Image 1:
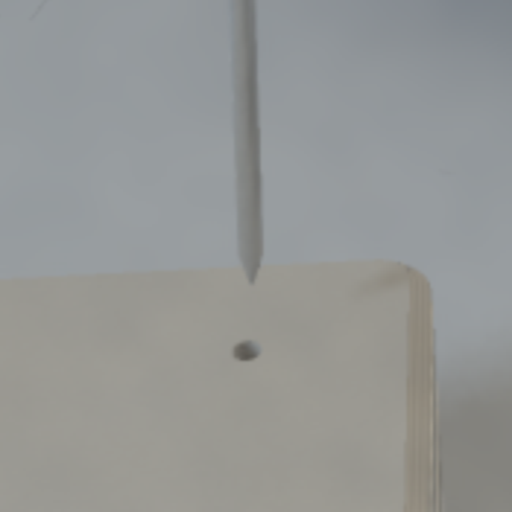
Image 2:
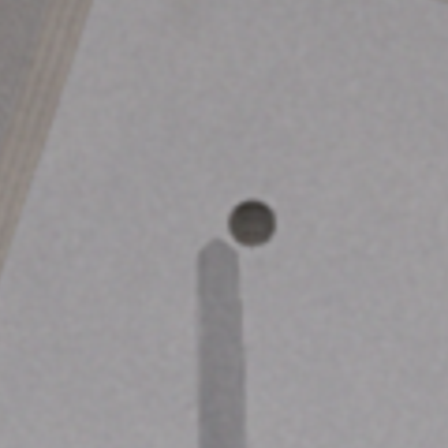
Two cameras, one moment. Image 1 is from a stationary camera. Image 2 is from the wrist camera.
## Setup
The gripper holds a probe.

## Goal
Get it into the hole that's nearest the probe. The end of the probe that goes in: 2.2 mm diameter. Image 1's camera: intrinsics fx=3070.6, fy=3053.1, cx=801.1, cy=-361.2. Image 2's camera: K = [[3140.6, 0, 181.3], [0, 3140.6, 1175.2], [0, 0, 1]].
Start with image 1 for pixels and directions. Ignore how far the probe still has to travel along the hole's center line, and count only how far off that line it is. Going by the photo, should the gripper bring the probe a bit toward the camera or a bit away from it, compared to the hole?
A bit toward the camera, 2.2 mm.
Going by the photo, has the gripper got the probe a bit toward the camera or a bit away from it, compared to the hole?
A bit away from the camera, 2.2 mm.
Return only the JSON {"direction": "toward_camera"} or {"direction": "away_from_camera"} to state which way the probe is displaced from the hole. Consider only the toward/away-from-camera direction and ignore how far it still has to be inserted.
{"direction": "away_from_camera"}
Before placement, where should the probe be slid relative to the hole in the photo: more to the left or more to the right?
It should be slid more to the left.
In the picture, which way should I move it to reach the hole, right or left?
left
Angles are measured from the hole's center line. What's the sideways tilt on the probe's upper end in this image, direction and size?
Right, 2.4°
